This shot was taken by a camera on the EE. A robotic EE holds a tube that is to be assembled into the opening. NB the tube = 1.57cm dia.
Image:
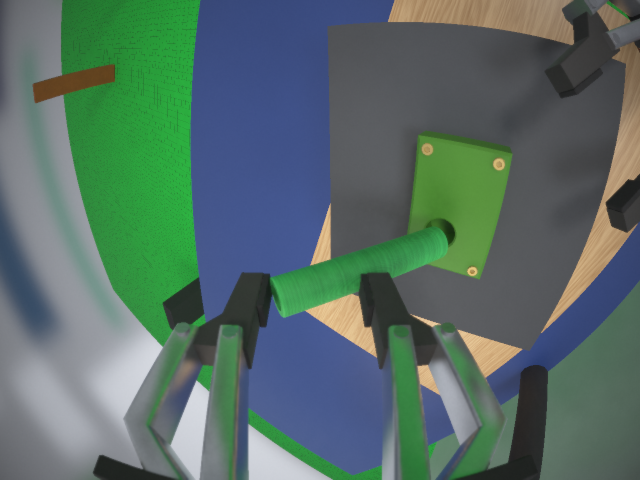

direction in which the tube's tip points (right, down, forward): [0.91, -0.25, 0.34]
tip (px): (436, 242)
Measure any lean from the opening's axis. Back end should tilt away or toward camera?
toward
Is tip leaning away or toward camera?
toward
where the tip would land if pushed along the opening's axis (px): (439, 233)
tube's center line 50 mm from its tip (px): (346, 274)
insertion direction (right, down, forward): [0.53, -0.44, 0.72]
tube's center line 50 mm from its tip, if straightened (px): (406, 308)
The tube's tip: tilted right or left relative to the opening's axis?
right
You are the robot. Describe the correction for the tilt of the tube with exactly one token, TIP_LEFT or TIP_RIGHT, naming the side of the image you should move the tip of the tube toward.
TIP_LEFT
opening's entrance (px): (439, 233)
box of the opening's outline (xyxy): [424, 219, 454, 247]
